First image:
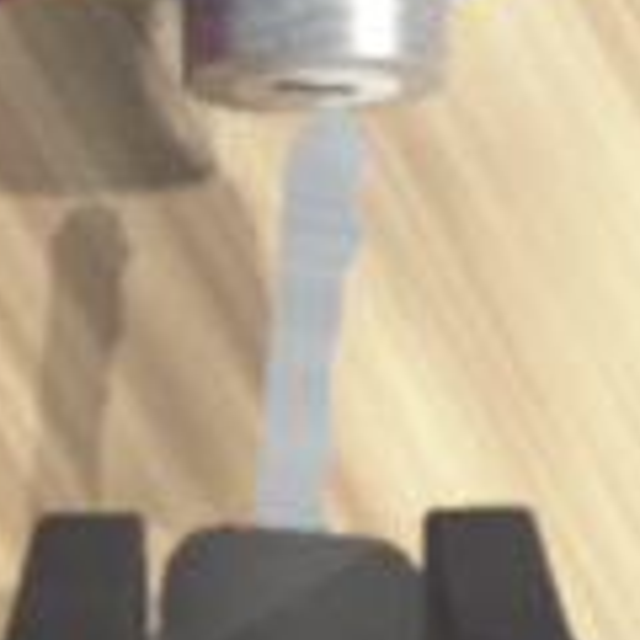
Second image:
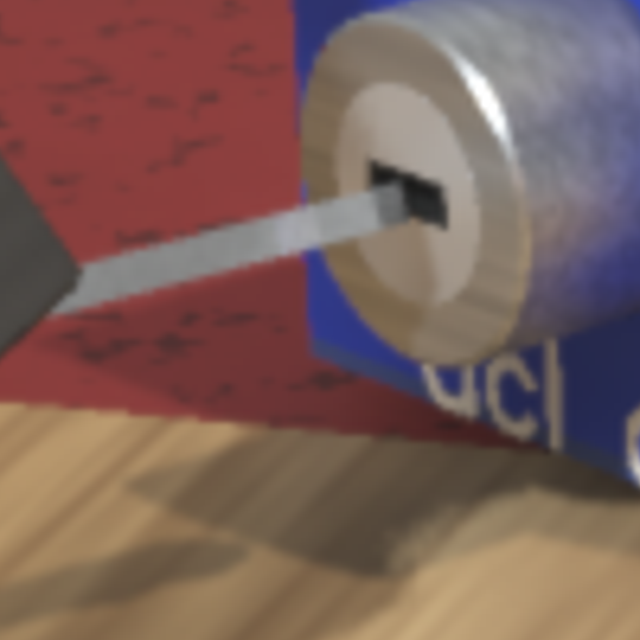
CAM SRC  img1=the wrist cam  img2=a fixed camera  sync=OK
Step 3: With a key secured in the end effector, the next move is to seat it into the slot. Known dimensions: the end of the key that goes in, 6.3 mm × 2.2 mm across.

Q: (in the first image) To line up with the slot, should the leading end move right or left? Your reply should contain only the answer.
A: Left

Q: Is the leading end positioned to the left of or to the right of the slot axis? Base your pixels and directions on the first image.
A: Right

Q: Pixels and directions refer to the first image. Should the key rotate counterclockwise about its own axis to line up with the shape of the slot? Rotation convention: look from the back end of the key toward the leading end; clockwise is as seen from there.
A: No

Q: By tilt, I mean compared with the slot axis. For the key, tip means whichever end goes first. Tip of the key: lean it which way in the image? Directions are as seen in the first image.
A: Left

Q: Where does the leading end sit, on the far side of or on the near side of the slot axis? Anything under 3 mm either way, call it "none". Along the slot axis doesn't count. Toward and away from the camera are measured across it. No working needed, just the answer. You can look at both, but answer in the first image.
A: none

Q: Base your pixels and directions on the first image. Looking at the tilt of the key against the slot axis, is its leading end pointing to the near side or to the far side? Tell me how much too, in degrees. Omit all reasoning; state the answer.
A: Far side, 2 degrees

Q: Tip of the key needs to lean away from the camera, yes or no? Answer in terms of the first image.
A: No

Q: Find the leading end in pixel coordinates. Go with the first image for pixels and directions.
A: [332, 113]

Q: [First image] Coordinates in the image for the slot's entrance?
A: [316, 87]

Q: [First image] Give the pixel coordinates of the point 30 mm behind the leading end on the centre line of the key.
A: [298, 519]

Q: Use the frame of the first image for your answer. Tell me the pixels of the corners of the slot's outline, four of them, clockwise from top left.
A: [266, 88], [280, 81], [365, 86], [351, 94]

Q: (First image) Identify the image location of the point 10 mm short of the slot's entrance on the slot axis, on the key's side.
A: [318, 222]

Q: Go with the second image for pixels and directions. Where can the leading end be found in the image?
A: [395, 204]

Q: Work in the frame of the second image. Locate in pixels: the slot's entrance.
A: [408, 193]

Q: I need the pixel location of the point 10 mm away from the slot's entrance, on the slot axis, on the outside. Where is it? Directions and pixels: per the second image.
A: [262, 238]

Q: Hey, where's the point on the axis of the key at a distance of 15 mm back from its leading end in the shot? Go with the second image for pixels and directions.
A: [157, 266]

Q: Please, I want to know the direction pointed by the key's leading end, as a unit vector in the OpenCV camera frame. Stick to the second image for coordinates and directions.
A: [0.84, -0.27, 0.46]

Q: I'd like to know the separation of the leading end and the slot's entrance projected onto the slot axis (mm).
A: 1.9 mm

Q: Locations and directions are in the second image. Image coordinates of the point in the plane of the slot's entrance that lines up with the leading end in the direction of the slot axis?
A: [422, 196]

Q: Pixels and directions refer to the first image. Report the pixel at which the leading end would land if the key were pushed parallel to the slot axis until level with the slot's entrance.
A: [332, 88]
